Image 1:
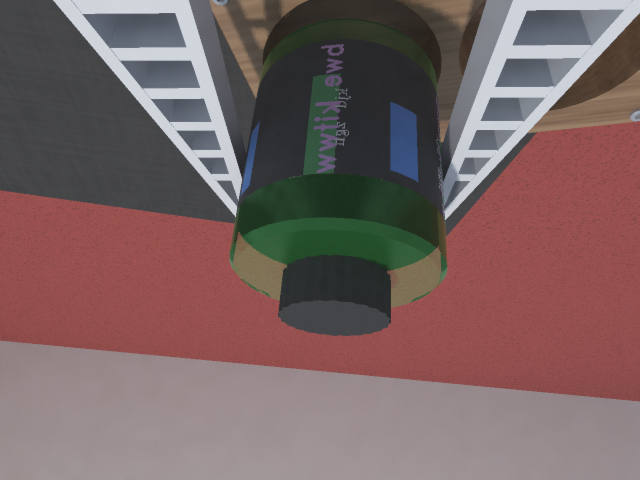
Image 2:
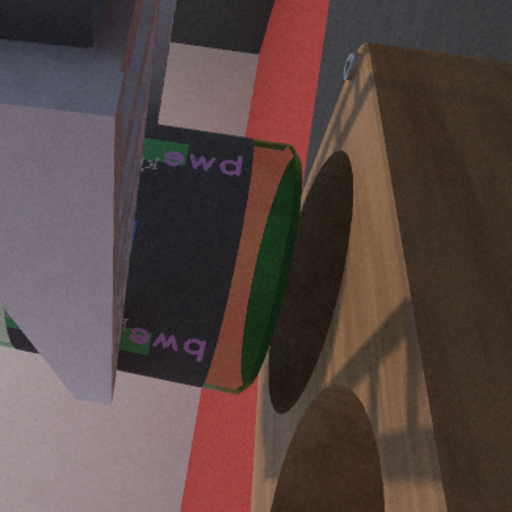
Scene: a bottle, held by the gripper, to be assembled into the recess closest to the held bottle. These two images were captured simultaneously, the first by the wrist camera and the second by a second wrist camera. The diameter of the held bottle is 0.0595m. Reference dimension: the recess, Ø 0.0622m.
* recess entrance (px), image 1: (350, 73)
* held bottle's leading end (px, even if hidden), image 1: (347, 90)
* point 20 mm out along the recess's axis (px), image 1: (348, 116)
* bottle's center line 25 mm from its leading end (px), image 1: (343, 148)
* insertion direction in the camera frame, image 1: [0.07, -0.88, 0.47]
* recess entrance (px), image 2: (303, 284)
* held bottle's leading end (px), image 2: (267, 274)
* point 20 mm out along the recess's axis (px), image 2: (219, 268)
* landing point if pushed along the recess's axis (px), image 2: (304, 281)
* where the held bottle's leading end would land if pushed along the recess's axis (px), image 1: (348, 72)
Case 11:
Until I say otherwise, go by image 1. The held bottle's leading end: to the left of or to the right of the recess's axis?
left
